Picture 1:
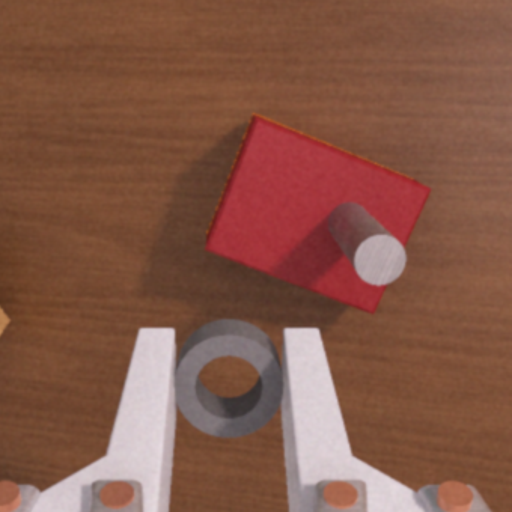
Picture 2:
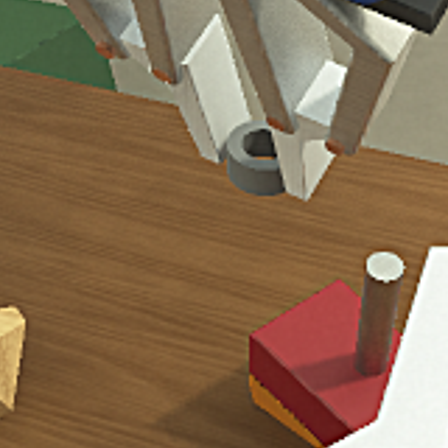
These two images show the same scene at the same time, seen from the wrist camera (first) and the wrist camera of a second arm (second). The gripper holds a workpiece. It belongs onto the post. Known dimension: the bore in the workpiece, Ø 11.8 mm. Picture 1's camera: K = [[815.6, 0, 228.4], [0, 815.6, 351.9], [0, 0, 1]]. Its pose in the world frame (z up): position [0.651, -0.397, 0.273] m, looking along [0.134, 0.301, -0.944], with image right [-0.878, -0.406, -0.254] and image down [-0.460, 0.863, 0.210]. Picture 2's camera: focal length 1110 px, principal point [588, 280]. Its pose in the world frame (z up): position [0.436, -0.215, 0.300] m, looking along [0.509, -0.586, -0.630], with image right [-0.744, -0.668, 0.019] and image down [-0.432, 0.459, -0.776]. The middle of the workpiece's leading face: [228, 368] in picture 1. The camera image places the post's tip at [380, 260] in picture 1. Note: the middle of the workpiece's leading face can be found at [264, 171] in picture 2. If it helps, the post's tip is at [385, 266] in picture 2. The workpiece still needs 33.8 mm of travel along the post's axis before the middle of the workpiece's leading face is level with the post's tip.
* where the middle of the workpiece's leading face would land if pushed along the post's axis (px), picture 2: [262, 252]
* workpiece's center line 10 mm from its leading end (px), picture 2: [264, 145]
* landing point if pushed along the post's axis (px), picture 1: [228, 318]
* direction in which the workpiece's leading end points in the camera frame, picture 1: [0.00, -0.32, 0.95]
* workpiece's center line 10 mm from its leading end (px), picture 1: [228, 387]
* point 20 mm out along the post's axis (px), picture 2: [391, 222]
